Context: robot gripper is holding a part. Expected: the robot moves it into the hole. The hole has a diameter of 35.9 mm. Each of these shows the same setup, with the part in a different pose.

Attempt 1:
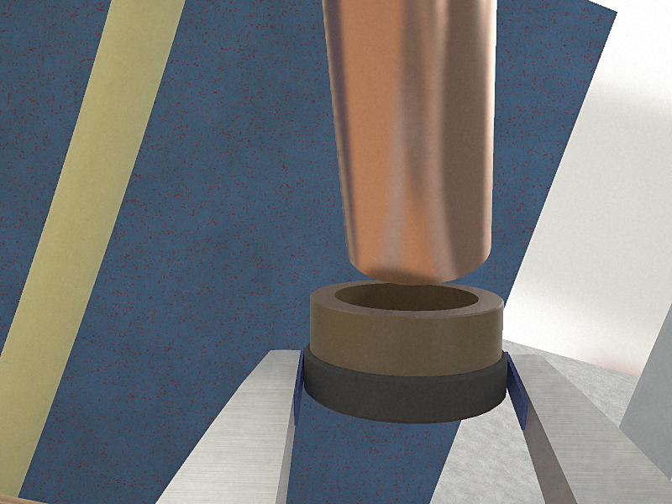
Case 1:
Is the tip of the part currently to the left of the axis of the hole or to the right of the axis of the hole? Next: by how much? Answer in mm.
2.7 mm right
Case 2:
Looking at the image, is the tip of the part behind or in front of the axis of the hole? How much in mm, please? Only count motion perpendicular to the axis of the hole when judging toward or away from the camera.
0.4 mm in front
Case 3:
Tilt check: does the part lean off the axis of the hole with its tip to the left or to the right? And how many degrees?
3° right

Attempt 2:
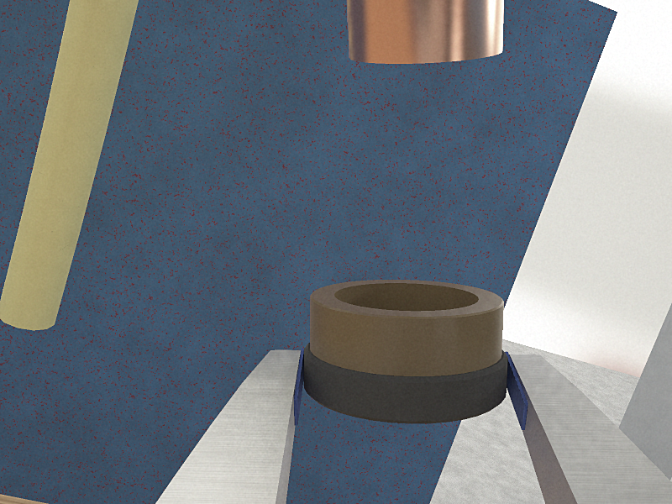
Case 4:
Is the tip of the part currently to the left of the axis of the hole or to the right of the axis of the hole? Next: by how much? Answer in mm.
3.1 mm right
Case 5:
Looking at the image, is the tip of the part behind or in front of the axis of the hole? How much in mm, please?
4.1 mm in front
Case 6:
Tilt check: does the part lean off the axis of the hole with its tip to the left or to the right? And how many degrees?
2° right
